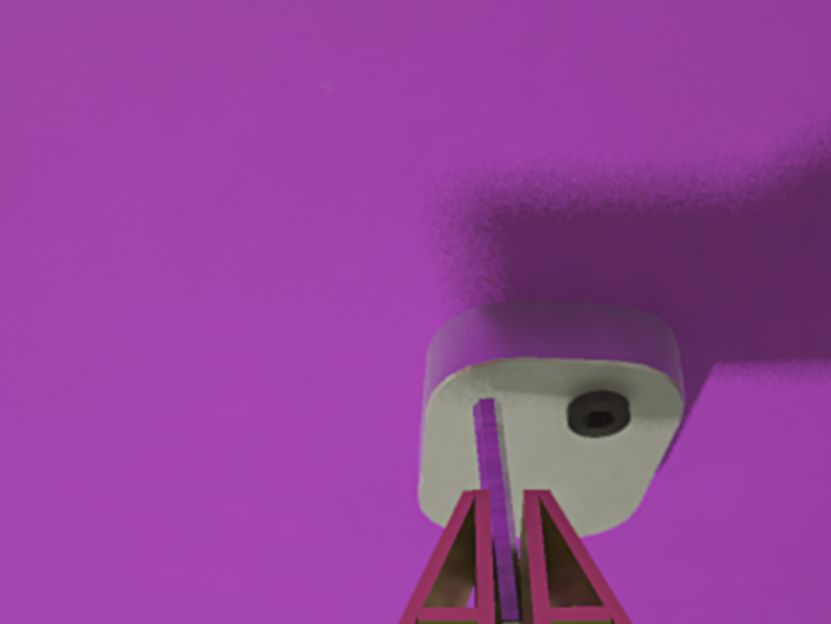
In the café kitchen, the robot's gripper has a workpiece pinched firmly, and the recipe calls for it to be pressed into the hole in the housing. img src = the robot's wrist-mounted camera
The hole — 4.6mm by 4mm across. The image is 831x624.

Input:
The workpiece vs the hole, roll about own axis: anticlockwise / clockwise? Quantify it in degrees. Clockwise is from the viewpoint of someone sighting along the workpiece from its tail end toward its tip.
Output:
Hard to tell from this view: probably between 9 degrees clockwise and 18 degrees anticlockwise. A closer look or another angle would help.
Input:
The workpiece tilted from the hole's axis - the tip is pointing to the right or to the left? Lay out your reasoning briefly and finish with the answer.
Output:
Tip at [486, 404]
30 mm back along its center line: [508, 614]
If it were straight, that would be at [490, 614]
The difference has a component of 18.1 px to the right
At about 8.57 px/mm, that's 18.1 / 8.57 = 2.1 mm
Its tail end leans asin(2.1 / 30) = 4° that way, so its tip points to the left
Answer: left
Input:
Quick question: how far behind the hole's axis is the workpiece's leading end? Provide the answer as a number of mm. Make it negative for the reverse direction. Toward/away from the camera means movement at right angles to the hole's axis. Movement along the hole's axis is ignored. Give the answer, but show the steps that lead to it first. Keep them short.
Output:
Tip at [486, 404], hole at [598, 420]
Gap along the axis ≈ 1.7 mm
Pushed straight in, it lands at [486, 393]
Its miss has a component of 35.0 px toward the viewer
Scale that way ≈ 4.3 px/mm
Offset = 35.0 / 4.3 = 8.1 mm
Answer: -8.1
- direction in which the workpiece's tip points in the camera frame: [-0.05, -0.88, 0.48]
